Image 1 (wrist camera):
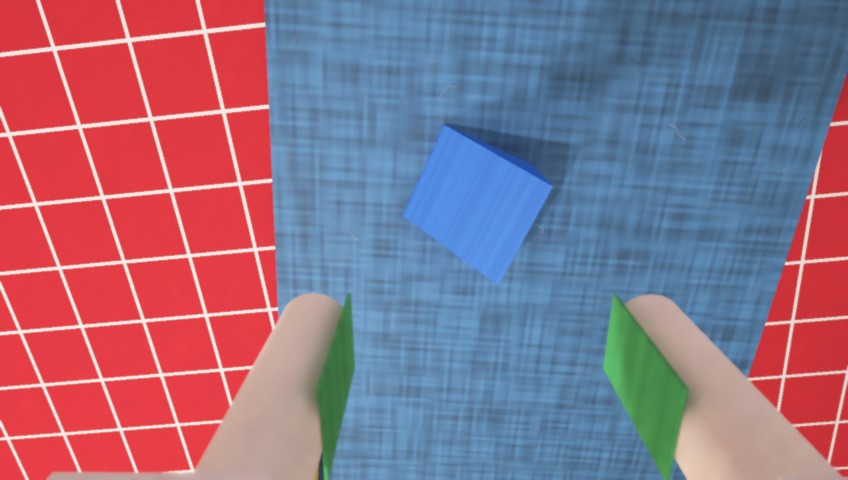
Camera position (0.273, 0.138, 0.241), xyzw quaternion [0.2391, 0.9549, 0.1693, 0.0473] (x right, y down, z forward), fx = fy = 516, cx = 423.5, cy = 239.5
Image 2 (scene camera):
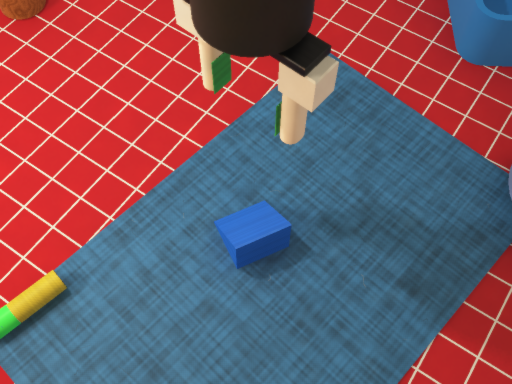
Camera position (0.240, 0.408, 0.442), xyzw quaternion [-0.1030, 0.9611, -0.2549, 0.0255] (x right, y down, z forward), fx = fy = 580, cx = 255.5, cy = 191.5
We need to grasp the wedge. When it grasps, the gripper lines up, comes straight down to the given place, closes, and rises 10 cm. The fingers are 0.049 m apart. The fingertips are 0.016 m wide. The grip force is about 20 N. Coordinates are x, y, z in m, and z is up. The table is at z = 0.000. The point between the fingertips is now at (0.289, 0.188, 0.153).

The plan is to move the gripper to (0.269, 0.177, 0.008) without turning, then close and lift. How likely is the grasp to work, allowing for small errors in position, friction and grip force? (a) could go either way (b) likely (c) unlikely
c

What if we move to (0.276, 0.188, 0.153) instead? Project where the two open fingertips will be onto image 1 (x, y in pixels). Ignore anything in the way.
(409, 304) and (669, 305)

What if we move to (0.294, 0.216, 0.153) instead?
(402, 445) and (634, 447)

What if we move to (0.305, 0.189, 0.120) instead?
(318, 294) and (506, 295)

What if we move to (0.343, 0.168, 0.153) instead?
(66, 365) and (312, 366)

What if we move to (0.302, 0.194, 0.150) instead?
(317, 373) and (553, 374)

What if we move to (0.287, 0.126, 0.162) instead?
(131, 20) and (480, 19)
